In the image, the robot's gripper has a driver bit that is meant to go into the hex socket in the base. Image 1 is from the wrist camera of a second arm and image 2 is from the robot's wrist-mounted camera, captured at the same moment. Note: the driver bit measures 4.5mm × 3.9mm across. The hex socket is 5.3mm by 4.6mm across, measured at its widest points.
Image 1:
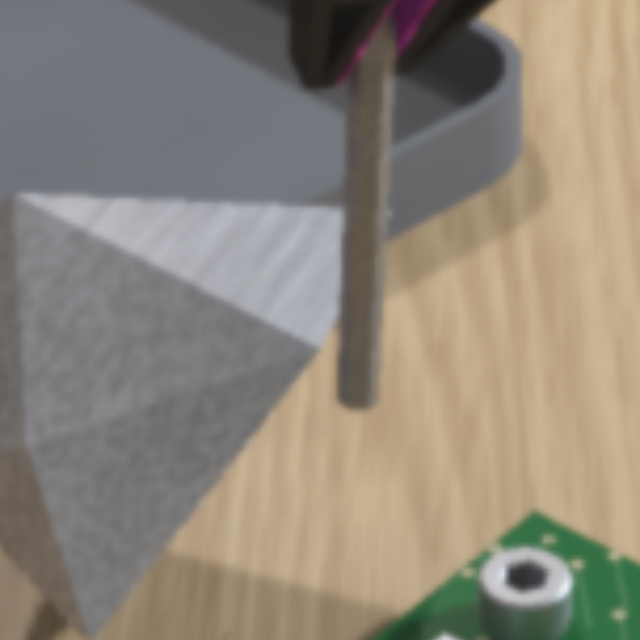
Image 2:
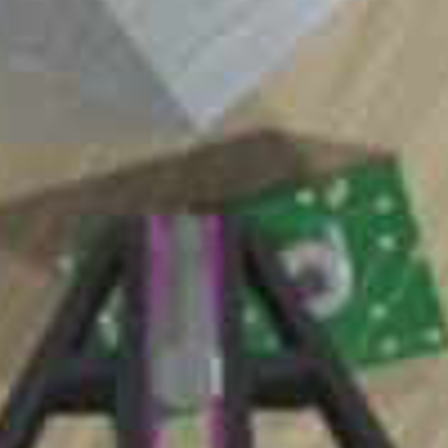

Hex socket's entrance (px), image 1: (524, 575)
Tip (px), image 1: (357, 403)
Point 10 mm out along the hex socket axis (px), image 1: (525, 506)
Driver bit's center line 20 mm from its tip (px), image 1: (364, 225)
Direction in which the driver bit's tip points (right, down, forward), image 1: [-0.03, 0.83, 0.56]
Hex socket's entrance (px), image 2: (309, 282)
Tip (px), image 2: (182, 230)
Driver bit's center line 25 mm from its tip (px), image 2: (182, 258)
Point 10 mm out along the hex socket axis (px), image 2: (304, 304)
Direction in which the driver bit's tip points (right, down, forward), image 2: [-0.04, 0.08, 1.00]
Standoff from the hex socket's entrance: 22.4 mm
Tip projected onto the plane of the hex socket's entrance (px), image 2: (209, 193)
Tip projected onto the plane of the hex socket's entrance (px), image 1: (365, 563)
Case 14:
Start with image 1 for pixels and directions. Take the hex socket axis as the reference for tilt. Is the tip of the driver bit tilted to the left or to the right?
The tip is tilted to the left.
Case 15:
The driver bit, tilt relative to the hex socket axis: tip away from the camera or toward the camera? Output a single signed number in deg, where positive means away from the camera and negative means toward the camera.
-11
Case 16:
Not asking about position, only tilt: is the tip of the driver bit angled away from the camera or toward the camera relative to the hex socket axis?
Toward
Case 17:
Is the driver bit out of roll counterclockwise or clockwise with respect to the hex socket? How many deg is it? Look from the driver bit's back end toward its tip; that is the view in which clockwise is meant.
Hard to tell from this view: probably between 44° clockwise and 11° clockwise. A closer look or another angle would help.
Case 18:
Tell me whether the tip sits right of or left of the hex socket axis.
Left
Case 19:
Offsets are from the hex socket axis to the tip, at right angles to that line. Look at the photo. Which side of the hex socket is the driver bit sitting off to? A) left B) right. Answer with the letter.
A
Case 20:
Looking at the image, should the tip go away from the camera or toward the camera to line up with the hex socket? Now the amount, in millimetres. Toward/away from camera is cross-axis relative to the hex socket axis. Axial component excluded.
2.7 mm toward
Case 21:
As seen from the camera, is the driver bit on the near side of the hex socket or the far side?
far
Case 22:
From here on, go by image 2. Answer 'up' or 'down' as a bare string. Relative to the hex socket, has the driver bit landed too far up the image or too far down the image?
up
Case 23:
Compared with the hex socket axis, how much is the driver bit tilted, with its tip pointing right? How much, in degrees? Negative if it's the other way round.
-9
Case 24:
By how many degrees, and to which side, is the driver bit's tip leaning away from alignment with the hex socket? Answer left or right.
9 degrees, left
